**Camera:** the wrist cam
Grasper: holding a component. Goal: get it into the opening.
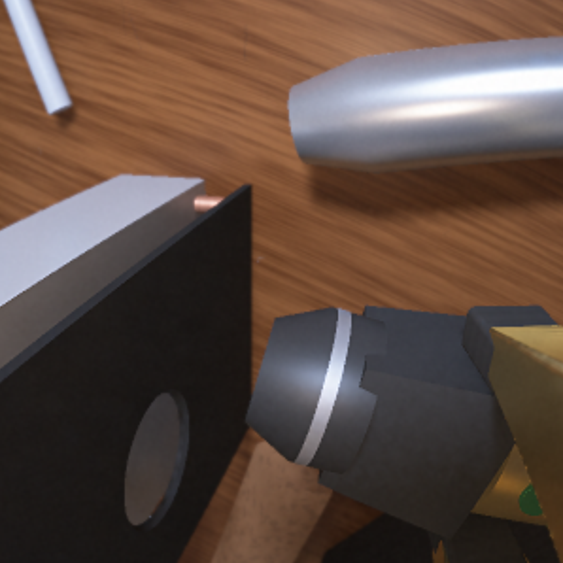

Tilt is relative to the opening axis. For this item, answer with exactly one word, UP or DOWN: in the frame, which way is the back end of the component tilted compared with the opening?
DOWN
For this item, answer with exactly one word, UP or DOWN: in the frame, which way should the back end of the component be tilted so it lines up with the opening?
UP
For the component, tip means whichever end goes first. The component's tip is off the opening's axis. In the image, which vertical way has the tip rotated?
Up
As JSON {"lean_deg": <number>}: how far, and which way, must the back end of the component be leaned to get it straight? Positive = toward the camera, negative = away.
{"lean_deg": 14}
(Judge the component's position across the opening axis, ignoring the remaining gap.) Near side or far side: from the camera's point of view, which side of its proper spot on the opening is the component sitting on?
Near side
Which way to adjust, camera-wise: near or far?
Far.
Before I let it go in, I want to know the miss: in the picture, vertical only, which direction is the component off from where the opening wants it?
Up
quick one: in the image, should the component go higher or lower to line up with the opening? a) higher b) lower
b
